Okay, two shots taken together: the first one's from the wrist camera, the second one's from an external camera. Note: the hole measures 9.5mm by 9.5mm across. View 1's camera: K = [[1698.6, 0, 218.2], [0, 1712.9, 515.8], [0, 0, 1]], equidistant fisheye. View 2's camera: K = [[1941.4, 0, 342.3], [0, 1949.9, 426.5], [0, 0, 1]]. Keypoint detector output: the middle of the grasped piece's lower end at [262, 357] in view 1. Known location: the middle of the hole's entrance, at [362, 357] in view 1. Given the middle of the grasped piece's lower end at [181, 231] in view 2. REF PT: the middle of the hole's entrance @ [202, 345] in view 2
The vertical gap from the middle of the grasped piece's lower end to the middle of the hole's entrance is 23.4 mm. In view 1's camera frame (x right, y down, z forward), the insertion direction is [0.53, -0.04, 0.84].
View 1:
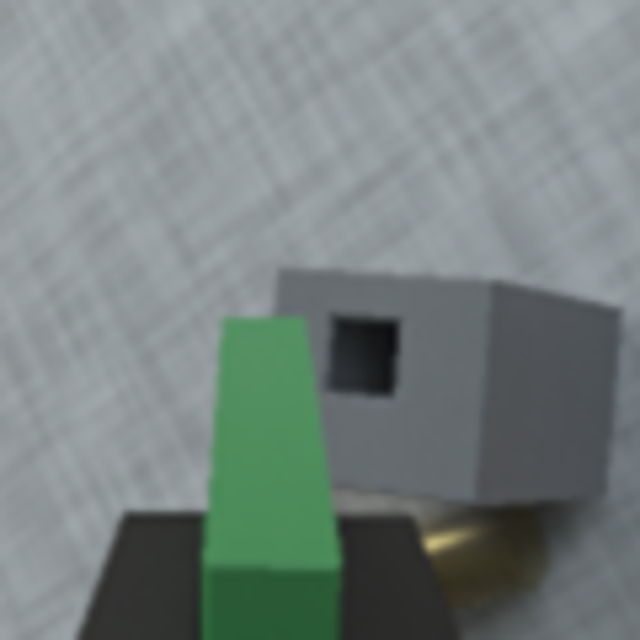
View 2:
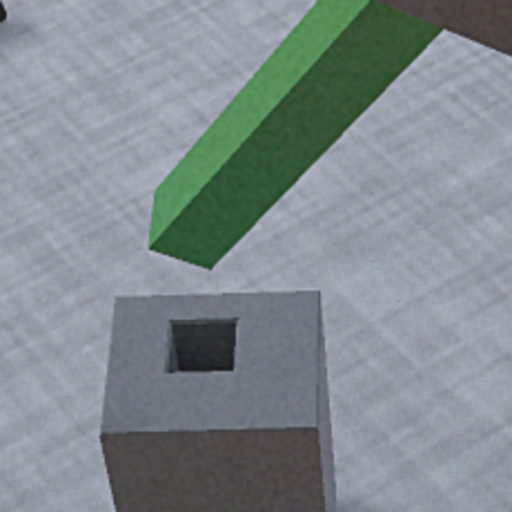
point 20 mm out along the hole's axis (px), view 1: [281, 350]
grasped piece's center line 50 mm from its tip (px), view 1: [266, 496]
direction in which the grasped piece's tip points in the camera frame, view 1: [0.02, -0.32, 0.95]
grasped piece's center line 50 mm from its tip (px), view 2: [364, 30]
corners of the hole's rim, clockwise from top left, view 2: [171, 322], [236, 320], [233, 368], [167, 370]
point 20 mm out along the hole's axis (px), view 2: [187, 244]
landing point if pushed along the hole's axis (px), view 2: [199, 350]
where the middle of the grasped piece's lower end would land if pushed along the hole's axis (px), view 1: [358, 365]
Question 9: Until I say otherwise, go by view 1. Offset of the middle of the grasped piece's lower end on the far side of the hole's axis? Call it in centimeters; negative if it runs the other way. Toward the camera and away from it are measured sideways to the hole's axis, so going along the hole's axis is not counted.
0.04
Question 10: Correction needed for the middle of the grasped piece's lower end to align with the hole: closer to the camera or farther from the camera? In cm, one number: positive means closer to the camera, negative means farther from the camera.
0.04
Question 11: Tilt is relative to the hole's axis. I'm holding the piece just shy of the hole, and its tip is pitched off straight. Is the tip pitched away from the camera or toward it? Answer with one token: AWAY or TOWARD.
AWAY
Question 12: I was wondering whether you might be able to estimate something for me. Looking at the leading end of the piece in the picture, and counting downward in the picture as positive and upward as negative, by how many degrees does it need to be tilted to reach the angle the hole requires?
+13°
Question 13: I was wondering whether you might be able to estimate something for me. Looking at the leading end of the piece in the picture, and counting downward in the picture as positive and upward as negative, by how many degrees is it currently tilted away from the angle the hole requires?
-13°
